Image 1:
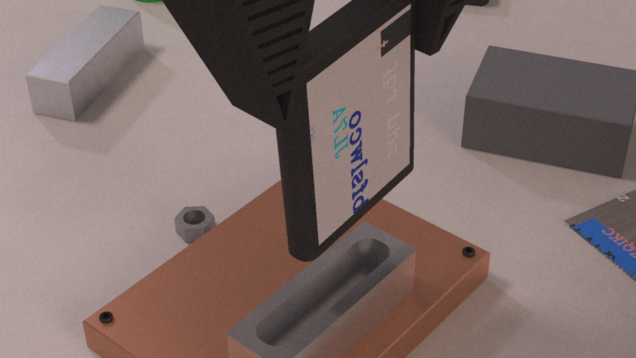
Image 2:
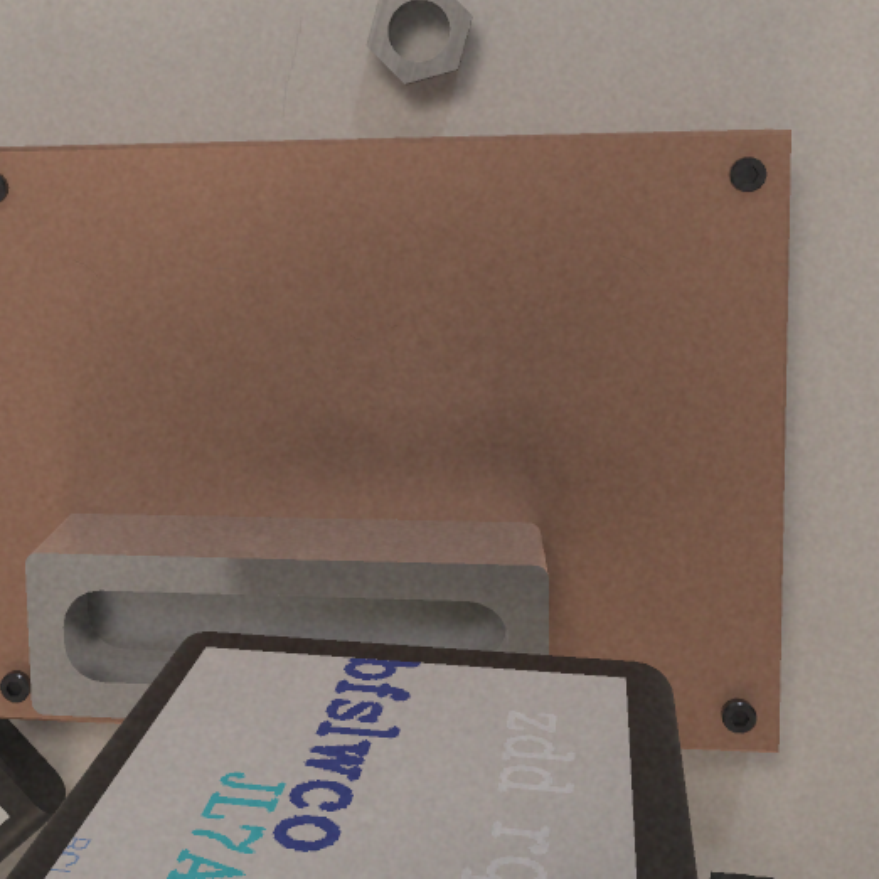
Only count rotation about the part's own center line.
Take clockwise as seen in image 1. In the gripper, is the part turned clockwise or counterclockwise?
counterclockwise

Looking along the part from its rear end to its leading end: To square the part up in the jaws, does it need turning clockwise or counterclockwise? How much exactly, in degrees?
clockwise, 4°

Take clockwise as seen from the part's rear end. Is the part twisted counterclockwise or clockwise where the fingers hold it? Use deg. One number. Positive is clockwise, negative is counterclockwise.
-4

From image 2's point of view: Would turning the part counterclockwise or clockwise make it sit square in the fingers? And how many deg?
clockwise, 4°
